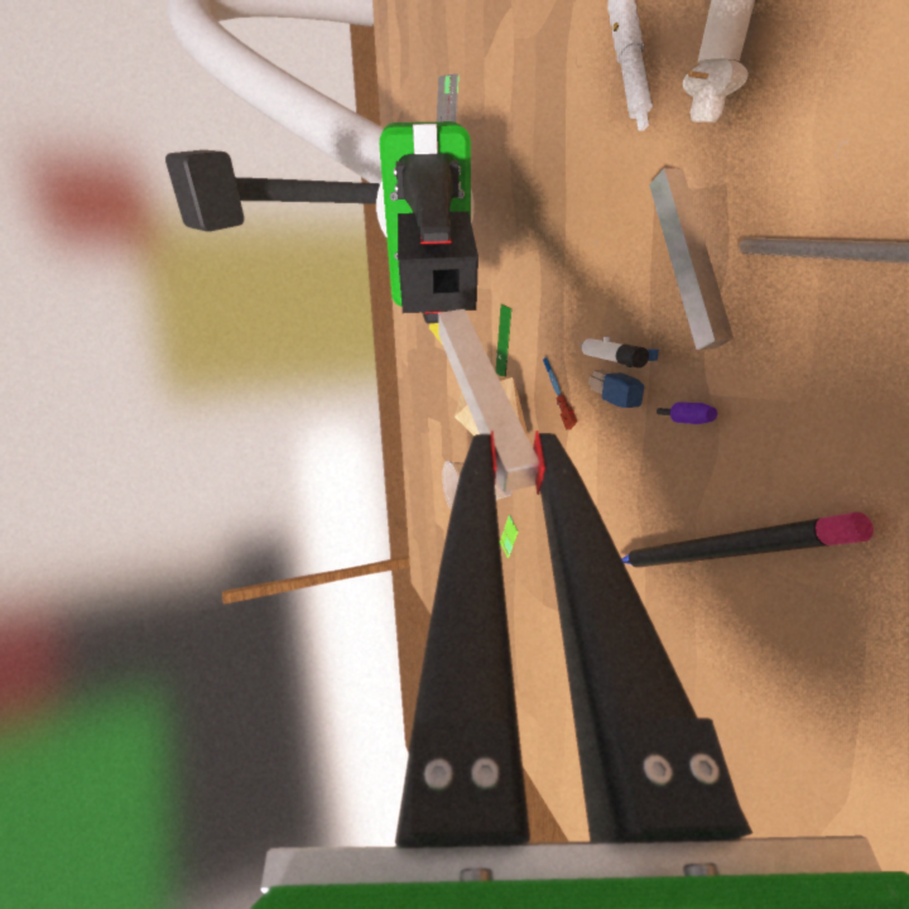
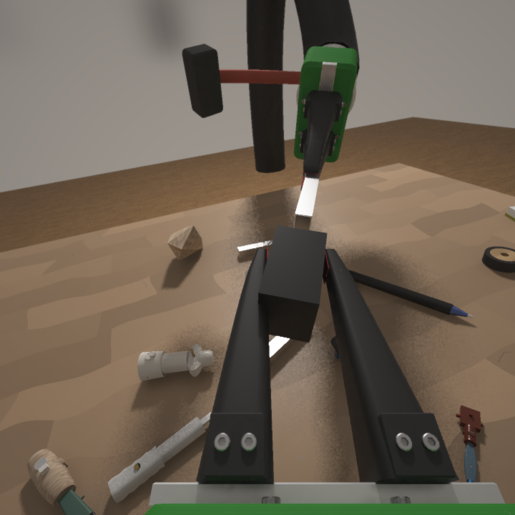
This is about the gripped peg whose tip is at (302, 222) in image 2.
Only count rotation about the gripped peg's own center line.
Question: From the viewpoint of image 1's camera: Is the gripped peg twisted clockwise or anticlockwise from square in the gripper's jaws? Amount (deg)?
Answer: 0°
